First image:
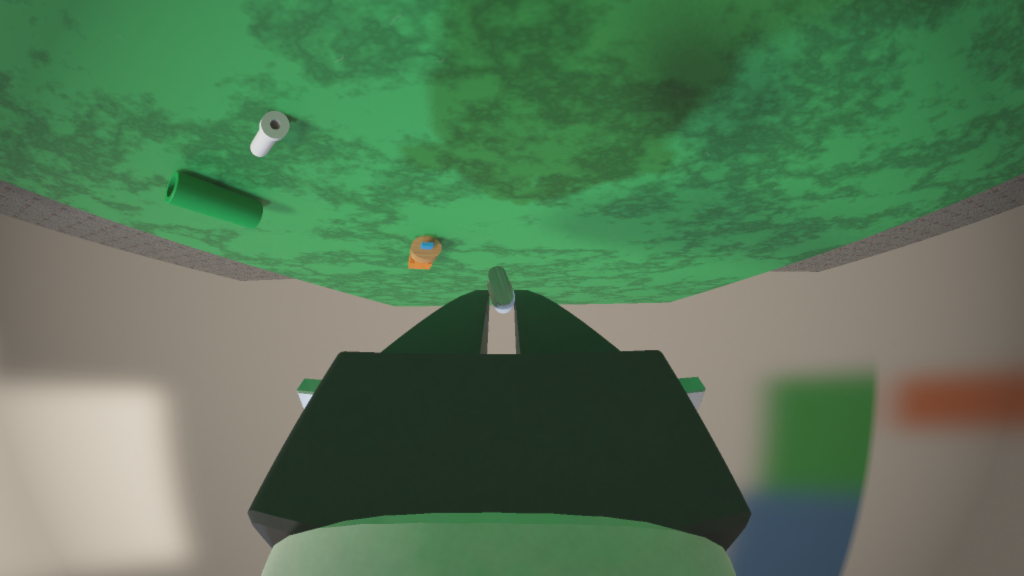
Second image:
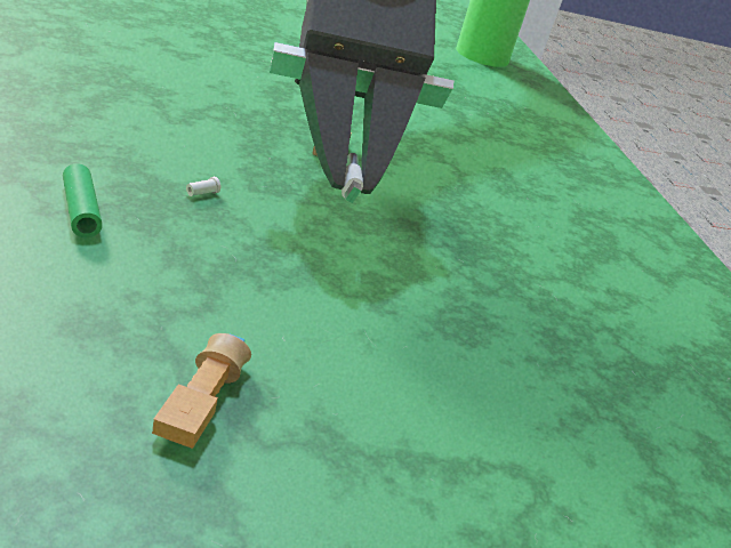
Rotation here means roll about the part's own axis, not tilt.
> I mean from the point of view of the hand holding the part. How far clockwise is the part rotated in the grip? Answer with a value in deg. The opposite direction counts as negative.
-18
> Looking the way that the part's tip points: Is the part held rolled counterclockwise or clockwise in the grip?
counterclockwise
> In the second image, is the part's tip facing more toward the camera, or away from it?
toward
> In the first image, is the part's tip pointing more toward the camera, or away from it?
away
